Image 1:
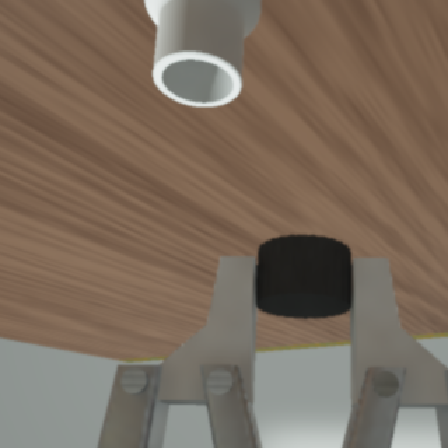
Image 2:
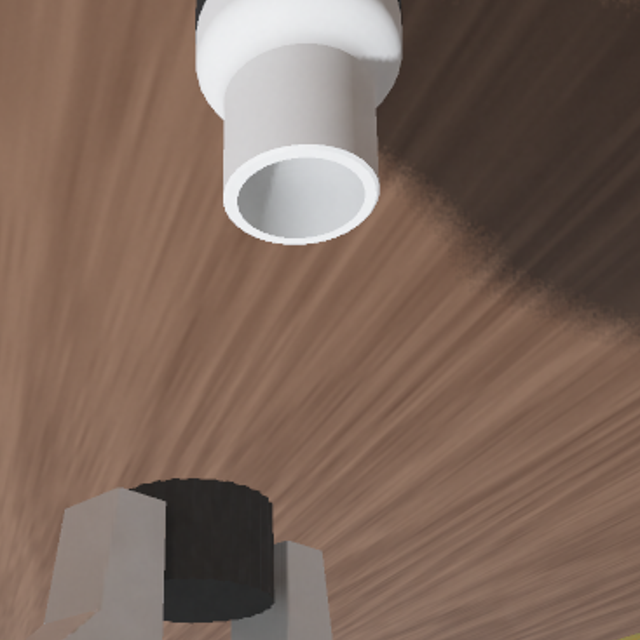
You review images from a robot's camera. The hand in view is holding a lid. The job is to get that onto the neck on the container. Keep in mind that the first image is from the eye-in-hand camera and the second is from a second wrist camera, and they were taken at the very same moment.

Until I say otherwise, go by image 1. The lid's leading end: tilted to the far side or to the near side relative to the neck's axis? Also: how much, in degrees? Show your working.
If it were straight, the lid would be seen about 70° from end-on
It's seen about 69° from end-on
Its rear end leans 70 - 69 = 1° to the near side, so its leading end points to the far side
Answer: Far side, 1°

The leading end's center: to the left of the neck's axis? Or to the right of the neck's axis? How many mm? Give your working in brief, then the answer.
Leading end at (304,252), neck at (197,82)
Gap along the axis ≈ 16.4 mm
Pushed straight on, it lands at (305,178)
Its miss has a component of 108.6 px right
Scale that way ≈ 5.46 px/mm
Offset = 108.6 / 5.46 = 19.9 mm
Answer: Right, 19.9 mm

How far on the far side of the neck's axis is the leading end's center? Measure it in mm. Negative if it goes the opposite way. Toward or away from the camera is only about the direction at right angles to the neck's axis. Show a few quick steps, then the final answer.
Image 1: leading end at (304,252), neck at (197,82)
Image 2: leading end at (192,508), neck at (300,200)
Let g be the gap along the axis, d the offset away from image 1's camera, and s the offset to the right in image 1
s ≈ 19.9 mm
In image 1 it looks 29.6 mm out along the axis: 0.82 g + 0.57 d - 0.07 s = 29.6
In image 2 it looks -13.4 mm across the axis (right is positive): -0.81 d + 0.59 s = -13.4
Solving: g = 16.2 mm, d = 31.0 mm
Answer: 31.0
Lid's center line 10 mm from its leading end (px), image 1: (303,299)
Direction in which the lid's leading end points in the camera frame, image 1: [0.03, -0.96, 0.29]
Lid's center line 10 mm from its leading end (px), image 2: (192,589)
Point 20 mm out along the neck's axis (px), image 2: (304,407)
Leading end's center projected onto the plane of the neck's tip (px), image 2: (194,383)

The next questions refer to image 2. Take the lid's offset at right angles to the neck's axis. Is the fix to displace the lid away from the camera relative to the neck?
No

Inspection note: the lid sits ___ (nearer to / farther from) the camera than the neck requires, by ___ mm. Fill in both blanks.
Farther from, 35.3 mm
